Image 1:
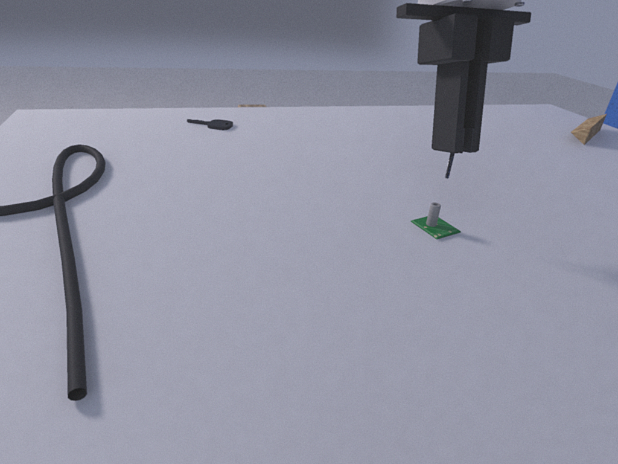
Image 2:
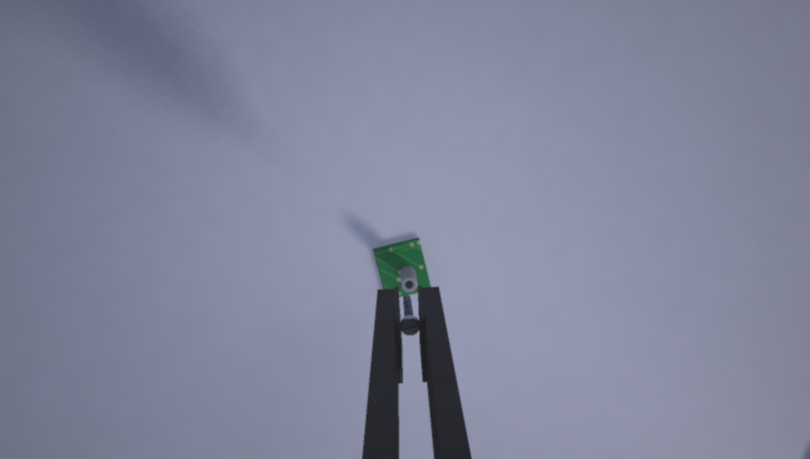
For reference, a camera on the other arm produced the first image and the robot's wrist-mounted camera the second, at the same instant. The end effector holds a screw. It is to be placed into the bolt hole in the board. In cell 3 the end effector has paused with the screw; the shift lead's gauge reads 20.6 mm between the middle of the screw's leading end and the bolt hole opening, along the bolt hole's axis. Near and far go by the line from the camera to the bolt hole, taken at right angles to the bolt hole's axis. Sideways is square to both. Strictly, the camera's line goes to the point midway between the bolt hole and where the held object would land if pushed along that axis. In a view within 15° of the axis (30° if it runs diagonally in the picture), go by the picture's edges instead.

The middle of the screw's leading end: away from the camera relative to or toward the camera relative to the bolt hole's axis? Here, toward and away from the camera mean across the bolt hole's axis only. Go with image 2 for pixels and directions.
Toward
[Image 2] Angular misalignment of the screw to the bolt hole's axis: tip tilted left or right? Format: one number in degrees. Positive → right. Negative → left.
-1
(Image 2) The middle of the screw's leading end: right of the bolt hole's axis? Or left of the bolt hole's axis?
Left
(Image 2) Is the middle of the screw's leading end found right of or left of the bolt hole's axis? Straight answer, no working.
Left
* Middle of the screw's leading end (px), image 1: (446, 177)
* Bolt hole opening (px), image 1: (436, 204)
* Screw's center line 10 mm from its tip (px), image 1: (450, 163)
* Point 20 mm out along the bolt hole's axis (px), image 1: (442, 177)
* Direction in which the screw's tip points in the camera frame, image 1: [-0.05, 0.85, 0.53]
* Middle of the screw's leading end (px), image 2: (406, 298)
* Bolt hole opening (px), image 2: (409, 284)
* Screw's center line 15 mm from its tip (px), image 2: (408, 315)
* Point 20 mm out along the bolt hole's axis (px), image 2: (411, 303)
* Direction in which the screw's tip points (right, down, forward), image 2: [-0.04, -0.17, 0.99]
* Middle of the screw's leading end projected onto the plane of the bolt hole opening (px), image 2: (405, 279)
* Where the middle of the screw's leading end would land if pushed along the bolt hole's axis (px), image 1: (439, 205)
